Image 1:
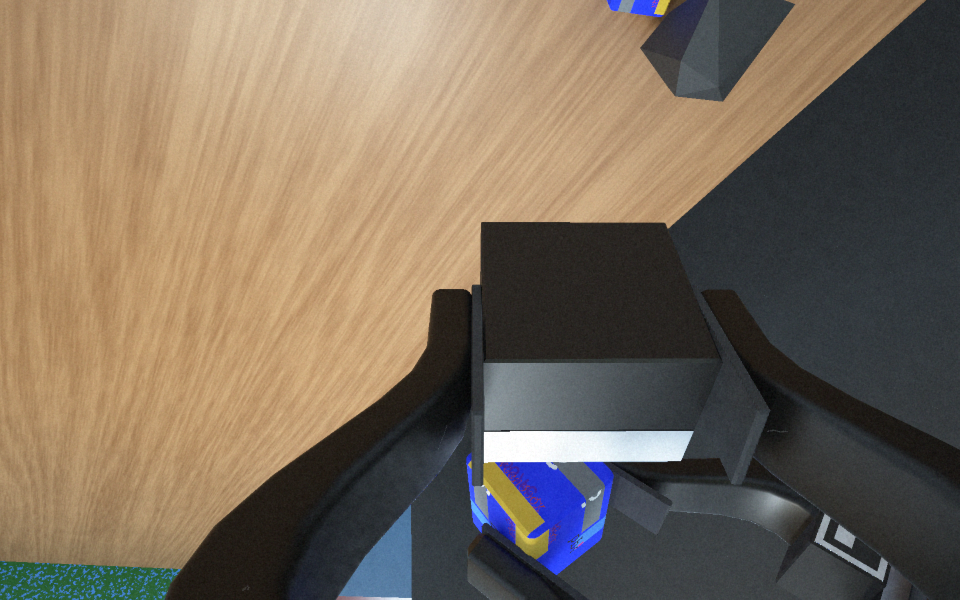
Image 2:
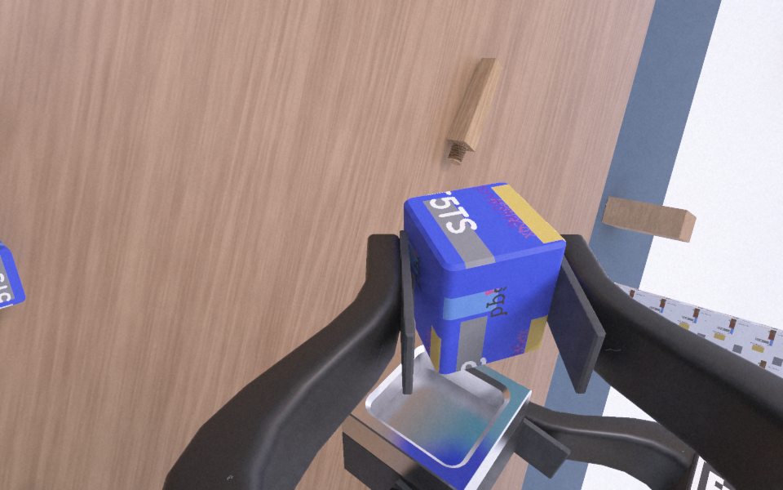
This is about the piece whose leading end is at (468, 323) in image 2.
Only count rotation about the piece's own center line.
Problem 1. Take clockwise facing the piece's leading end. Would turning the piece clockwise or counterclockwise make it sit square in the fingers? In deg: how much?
counterclockwise, 17°

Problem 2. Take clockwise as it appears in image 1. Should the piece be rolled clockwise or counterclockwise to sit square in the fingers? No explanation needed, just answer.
counterclockwise

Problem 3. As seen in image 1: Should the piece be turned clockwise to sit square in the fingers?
no

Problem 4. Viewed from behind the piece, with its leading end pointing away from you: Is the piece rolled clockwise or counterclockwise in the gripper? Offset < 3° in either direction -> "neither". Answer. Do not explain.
counterclockwise
